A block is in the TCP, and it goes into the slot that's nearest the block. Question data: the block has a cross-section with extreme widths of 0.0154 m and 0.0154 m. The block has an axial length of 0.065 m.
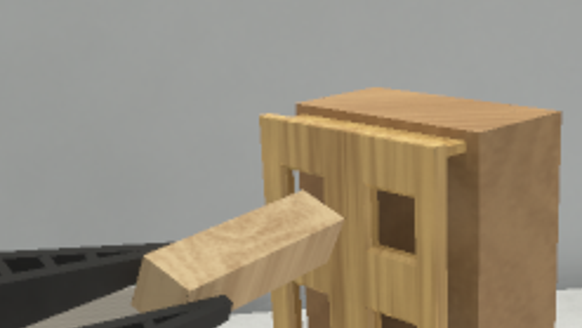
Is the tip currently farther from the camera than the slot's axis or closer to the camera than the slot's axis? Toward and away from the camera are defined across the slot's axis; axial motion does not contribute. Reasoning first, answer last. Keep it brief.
Tip at (315,226), slot at (388,224)
Gap along the axis ≈ 29.2 mm
Pushed straight in, it lands at (388,204)
Its miss has a component of 5.5 px closer to the camera
Scale that way ≈ 2.23 px/mm
Offset = 5.5 / 2.23 = 2.5 mm
=> closer
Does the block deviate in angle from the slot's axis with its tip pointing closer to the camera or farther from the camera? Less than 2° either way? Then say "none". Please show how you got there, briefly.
If it were straight, the block would be seen about 52° from end-on
It's seen about 40° from end-on
Its tail end leans 52 - 40 = 12° closer to the camera, so its tip points farther from the camera
=> farther
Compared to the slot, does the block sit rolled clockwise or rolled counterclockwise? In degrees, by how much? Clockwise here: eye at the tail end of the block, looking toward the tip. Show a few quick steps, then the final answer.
Across its tip, its midline runs from (295,212) to (336,240)
Matched to the slot, that would run from (293,222) to (337,229)
So it's rolled about 26° clockwise
=> 26° clockwise
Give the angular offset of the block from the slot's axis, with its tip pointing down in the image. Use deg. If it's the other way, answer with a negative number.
-5
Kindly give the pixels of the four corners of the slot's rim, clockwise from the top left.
(366,188), (410,198), (412,260), (368,247)
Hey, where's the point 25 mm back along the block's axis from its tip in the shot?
(261,251)
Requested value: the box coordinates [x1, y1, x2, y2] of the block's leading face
[287, 189, 344, 262]
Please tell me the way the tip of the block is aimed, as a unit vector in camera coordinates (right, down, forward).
[0.59, -0.32, 0.74]
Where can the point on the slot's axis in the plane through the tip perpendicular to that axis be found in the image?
(316,246)
